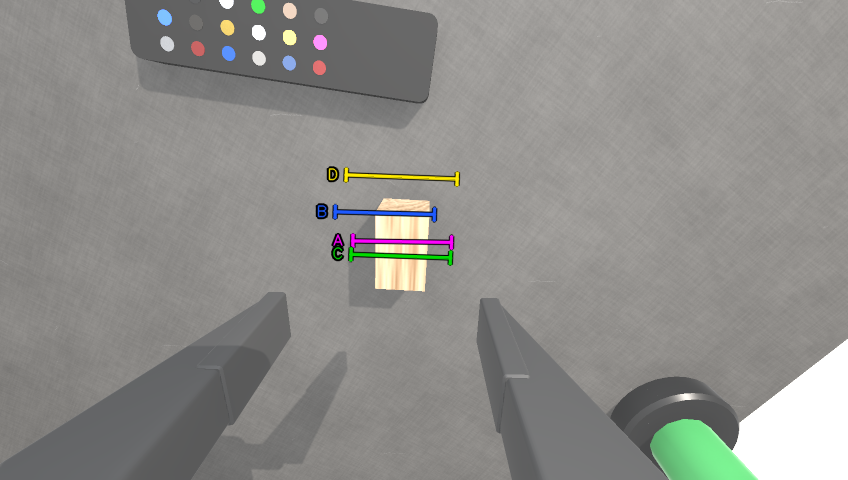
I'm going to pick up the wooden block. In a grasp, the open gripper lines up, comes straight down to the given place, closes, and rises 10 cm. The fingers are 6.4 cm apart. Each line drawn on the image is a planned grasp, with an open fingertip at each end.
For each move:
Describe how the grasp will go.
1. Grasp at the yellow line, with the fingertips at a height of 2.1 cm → The fingers miss it, and close on air.
